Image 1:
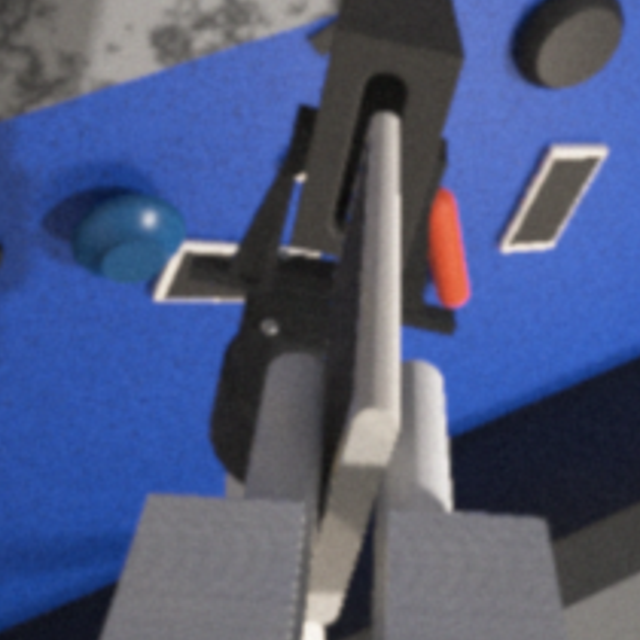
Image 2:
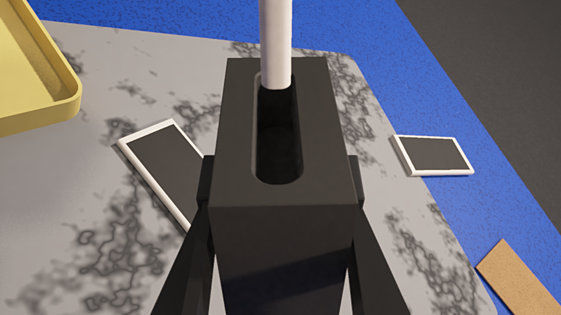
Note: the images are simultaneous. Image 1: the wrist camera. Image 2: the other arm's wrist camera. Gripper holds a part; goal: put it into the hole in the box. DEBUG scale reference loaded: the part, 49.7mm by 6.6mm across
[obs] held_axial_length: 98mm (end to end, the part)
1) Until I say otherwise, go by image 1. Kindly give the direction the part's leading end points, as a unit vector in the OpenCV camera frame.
[0.03, -0.46, 0.89]

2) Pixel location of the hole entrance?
(367,161)

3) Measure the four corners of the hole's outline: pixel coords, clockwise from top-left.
(367,69), (410,79), (366,243), (327,235)

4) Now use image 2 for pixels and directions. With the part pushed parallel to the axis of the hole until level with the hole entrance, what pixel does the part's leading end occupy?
(275,112)

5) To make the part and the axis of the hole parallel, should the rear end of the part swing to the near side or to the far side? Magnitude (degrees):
0°

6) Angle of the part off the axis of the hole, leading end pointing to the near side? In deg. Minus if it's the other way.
0

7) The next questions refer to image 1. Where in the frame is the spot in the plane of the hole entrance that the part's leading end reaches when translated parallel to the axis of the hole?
(368,154)

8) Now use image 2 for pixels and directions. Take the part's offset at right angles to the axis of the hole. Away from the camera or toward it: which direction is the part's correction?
Toward the camera.

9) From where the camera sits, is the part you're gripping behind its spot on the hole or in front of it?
Behind

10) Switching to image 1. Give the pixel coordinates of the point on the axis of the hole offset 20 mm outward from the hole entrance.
(364,196)

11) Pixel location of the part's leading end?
(365,197)

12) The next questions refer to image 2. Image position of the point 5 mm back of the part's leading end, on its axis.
(274,19)

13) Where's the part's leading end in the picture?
(274,37)

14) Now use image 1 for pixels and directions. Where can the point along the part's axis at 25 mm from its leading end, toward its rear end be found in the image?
(361,253)

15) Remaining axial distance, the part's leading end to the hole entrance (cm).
2.42 cm

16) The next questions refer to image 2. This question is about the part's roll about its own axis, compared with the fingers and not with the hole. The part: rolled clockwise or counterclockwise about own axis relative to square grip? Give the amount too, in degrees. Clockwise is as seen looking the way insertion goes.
10° clockwise

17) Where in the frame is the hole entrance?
(276,117)

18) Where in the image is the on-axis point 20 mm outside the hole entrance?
(275,56)
